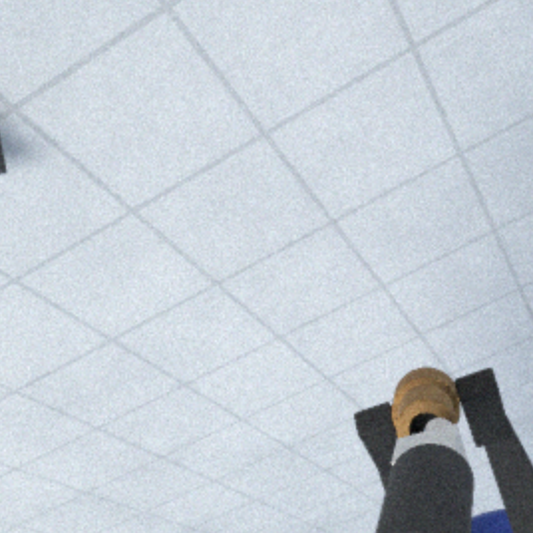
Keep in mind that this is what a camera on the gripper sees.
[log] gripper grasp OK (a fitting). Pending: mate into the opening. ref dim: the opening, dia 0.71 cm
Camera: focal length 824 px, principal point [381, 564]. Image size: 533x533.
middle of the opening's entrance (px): [425, 428]
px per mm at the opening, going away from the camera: 4.7
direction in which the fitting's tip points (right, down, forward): [0.12, -0.55, 0.82]
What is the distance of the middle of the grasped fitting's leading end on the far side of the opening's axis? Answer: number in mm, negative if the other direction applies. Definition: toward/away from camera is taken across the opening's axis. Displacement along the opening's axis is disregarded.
0.4
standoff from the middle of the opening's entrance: 0.6 mm
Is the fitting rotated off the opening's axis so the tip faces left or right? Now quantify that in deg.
right, 5°
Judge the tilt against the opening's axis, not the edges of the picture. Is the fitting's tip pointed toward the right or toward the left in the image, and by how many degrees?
Toward the right, 5°
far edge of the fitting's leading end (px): [439, 444]
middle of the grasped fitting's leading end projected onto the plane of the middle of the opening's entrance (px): [439, 430]
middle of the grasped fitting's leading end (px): [439, 431]
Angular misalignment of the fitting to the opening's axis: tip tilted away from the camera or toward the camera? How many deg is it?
toward, 8°
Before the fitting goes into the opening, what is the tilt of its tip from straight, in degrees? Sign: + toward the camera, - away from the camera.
+8°
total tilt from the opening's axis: 9°
